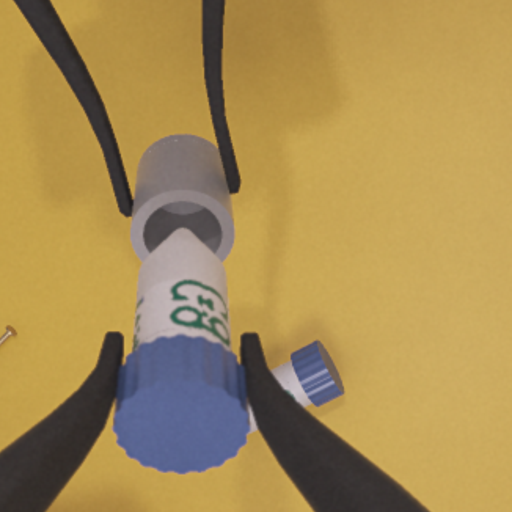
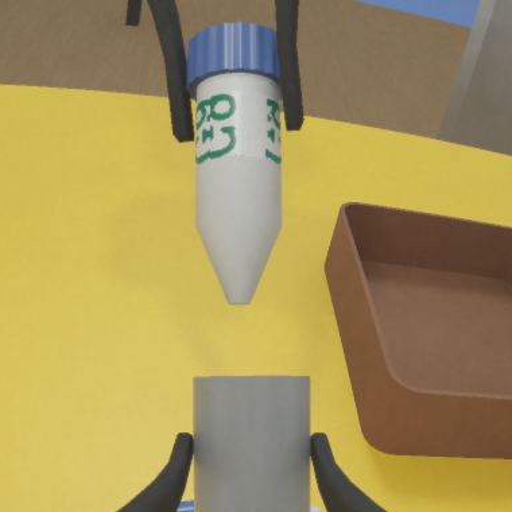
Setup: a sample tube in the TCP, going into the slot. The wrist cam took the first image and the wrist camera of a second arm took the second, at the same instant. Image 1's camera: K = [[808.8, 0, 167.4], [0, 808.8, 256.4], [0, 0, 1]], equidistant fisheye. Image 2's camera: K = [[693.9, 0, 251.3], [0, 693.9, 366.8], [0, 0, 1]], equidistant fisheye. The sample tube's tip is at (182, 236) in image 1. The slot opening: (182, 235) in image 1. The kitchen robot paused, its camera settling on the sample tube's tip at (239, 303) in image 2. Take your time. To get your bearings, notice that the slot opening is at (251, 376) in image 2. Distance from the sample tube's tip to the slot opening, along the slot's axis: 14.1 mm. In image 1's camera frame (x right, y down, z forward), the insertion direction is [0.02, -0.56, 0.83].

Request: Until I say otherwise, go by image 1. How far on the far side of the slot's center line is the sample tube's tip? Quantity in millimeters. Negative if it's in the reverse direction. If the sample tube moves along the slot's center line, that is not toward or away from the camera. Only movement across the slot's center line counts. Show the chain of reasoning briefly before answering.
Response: Image 1: tip at (182, 236), slot at (182, 235)
Image 2: tip at (239, 303), slot at (251, 376)
Let g be the gap along the axis, d the offset away from image 1's camera, and s the offset to the right in image 1
s ≈ 0.0 mm
In image 1 it looks 0.3 mm out along the axis: 0.54 g + 0.84 d = 0.3
In image 2 it looks 14.3 mm out along the axis: 1.0 g - 0.02 d - 0.01 s = 14.3
Solving: g = 14.1 mm, d = -8.7 mm
Answer: -8.7
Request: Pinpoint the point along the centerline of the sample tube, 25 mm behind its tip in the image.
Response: (182, 309)
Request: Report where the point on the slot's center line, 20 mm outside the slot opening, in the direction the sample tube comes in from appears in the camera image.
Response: (182, 286)
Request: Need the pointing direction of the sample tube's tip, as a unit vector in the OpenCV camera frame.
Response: [0.02, -0.56, 0.83]
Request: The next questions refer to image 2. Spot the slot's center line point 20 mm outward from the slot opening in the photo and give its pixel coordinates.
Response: (250, 280)
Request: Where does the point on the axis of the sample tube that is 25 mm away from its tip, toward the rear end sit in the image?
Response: (238, 181)
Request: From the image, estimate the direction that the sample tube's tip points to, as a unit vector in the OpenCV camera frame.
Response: [0.01, 1.00, -0.03]
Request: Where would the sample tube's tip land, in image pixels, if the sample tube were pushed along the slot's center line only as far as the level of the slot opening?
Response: (239, 376)
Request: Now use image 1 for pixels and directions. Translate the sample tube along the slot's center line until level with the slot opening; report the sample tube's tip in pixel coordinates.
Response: (182, 202)
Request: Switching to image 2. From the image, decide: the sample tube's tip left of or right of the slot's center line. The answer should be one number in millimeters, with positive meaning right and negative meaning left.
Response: -2.3
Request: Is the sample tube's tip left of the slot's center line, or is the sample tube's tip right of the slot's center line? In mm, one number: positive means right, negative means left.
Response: -2.3
